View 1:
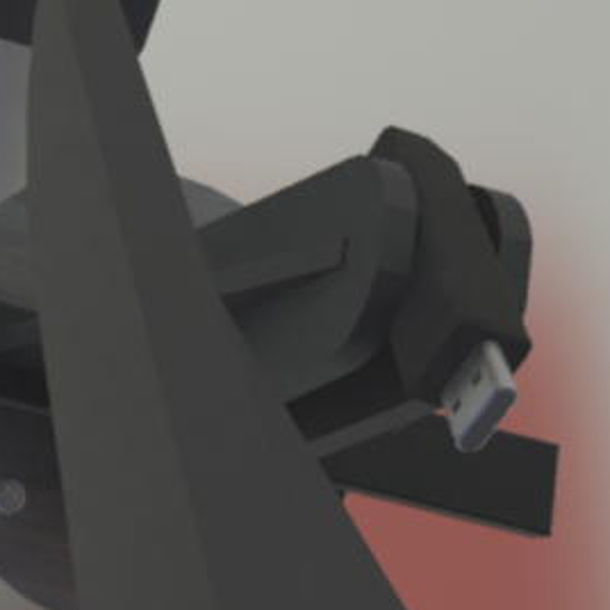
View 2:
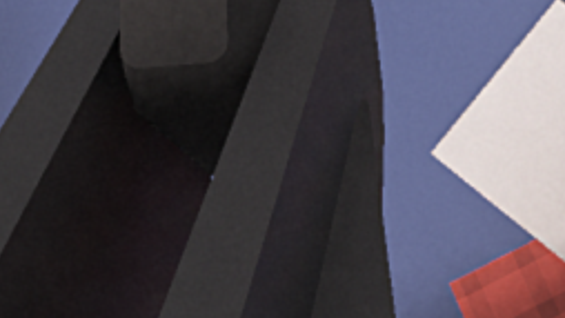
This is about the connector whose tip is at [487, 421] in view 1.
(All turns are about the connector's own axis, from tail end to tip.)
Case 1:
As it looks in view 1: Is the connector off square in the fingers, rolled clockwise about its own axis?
yes
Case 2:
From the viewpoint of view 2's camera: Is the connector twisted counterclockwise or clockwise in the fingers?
counterclockwise
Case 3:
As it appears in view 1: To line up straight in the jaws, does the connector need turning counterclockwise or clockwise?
counterclockwise
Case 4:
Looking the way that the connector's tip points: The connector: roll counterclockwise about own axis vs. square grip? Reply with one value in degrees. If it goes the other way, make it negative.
5
